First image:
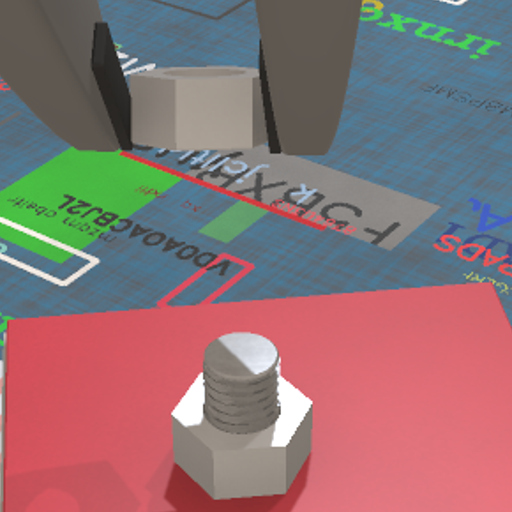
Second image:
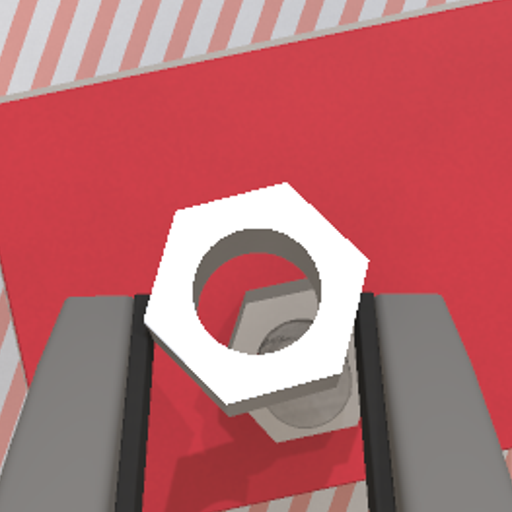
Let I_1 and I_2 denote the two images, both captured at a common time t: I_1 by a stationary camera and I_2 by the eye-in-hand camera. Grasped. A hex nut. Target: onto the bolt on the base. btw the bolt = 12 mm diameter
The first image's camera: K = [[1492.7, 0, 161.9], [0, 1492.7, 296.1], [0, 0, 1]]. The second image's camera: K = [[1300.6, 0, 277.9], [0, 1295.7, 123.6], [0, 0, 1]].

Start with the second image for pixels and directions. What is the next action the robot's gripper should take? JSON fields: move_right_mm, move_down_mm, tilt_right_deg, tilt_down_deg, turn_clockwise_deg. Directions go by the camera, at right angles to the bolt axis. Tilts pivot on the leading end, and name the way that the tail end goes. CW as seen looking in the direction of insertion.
{"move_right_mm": 6.4, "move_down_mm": 14.6, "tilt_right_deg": 1, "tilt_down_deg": 22, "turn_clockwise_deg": 0}
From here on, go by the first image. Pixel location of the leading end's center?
[205, 141]
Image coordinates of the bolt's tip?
[241, 354]
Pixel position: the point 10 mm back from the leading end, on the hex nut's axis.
[204, 74]
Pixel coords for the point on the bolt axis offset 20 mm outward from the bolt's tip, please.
[239, 244]
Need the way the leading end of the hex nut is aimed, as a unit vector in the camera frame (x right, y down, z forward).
[0.01, 0.97, 0.24]
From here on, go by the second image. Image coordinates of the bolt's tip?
[306, 384]
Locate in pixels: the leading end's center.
[258, 311]
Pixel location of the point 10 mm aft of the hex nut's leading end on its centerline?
[257, 290]
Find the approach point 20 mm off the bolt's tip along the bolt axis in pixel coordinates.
[315, 428]
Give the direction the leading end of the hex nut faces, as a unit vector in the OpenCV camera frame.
[0.00, 0.33, 0.94]
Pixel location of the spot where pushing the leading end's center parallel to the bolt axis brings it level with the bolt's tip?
[254, 268]
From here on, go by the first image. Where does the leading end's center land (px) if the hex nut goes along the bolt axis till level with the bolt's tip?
[209, 296]
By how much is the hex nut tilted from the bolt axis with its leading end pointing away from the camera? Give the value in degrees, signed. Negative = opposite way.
-22
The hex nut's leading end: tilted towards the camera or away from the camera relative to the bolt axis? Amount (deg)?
22 degrees towards
